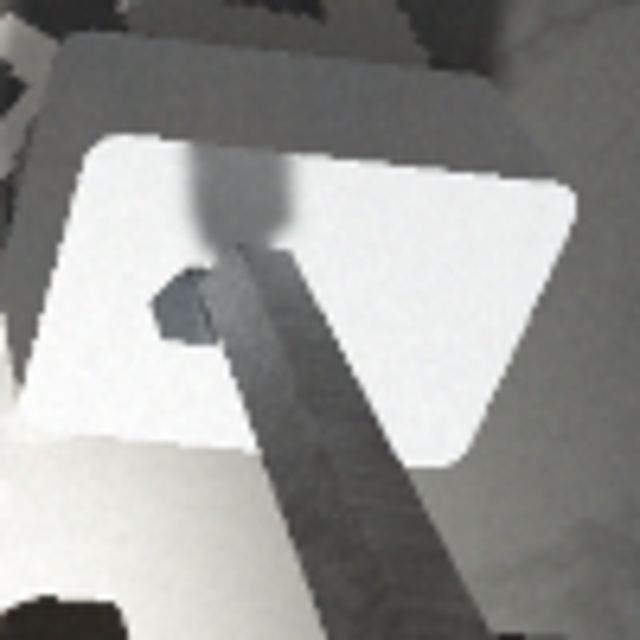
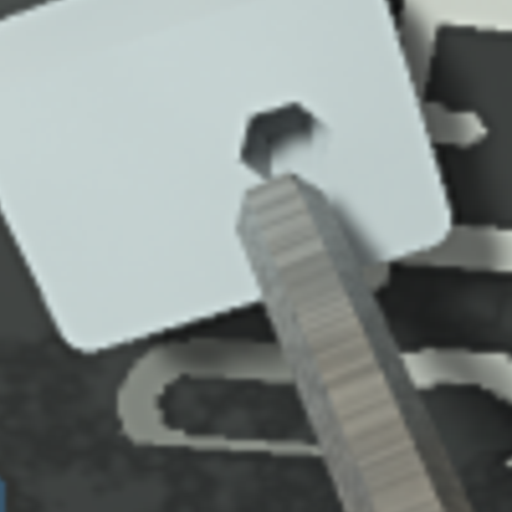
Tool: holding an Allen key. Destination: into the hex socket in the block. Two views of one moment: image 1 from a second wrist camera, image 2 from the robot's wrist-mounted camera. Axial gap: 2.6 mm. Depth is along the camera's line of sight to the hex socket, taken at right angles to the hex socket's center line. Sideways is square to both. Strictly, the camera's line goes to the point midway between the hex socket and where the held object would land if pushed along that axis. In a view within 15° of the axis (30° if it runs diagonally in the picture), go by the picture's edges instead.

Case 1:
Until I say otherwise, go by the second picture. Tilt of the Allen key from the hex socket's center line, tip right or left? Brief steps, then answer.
Tip at x=277, y=206
30 mm back along its center line: x=395, y=479
If it were straight, that would be at x=315, y=433
The difference has a component of 71.7 px right
At about 15.19 px/mm, that's 71.7 / 15.19 = 4.7 mm
Its rear end leans asin(4.7 / 30) = 9° that way, so its tip points left
Answer: Left
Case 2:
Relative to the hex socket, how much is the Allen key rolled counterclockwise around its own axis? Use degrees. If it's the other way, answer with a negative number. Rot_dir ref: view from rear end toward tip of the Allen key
1
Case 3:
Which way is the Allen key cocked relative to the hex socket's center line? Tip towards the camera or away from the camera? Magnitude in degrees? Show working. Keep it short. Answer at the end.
Tip at x=277, y=206
30 mm back along its center line: x=395, y=479
If it were straight, that would be at x=315, y=433
The difference has a component of 68.7 px away from the camera
At about 11.68 px/mm, that's 68.7 / 11.68 = 5.9 mm
Its rear end leans asin(5.9 / 30) = 11° that way, so its tip points towards the camera
Answer: Towards, 11 deg
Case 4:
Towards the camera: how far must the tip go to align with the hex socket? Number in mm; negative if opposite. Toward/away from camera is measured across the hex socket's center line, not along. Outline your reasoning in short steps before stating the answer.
The second picture: tip at x=277, y=206, hex socket at x=285, y=145
The first picture: tip at x=251, y=288, hex socket at x=201, y=307
Let g be the gap along the axis, d the offset away from the second picture's camera, and s the offset to the right in the second picture
s ≈ -1.5 mm
In the second picture it looks 4.8 mm out along the axis: 0.46 g + 0.89 d + 0.01 s = 4.8
In the first picture it looks -0.1 mm out along the axis: 0.62 g - 0.61 d - 0.49 s = -0.1
Solving: g = 2.6 mm, d = 4.0 mm
Answer: 4.0
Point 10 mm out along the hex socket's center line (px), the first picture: x=231, y=391
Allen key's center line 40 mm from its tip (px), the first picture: x=380, y=583
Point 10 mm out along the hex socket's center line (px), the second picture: x=297, y=204
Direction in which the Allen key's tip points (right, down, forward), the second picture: [-0.19, -0.67, 0.72]
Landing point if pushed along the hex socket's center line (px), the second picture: x=275, y=191
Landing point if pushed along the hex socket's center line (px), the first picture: x=243, y=268
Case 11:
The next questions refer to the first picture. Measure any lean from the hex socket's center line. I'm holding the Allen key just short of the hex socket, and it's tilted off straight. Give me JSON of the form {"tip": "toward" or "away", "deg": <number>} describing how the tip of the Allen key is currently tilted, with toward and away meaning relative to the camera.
{"tip": "away", "deg": 15}
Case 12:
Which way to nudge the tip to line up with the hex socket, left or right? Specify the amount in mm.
Left, 3.8 mm
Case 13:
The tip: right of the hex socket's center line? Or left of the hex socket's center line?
Right
